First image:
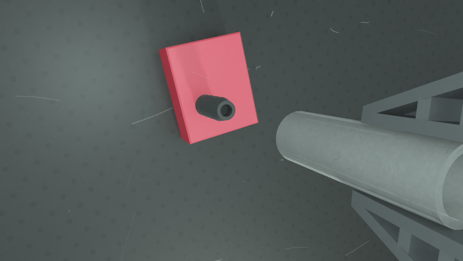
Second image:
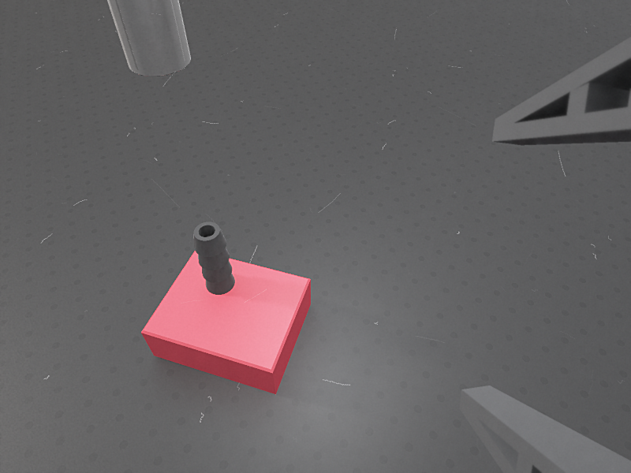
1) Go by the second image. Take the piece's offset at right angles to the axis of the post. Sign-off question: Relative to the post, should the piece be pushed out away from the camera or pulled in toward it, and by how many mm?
In toward the camera, 1.9 mm
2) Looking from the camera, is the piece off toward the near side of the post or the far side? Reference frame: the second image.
Far side
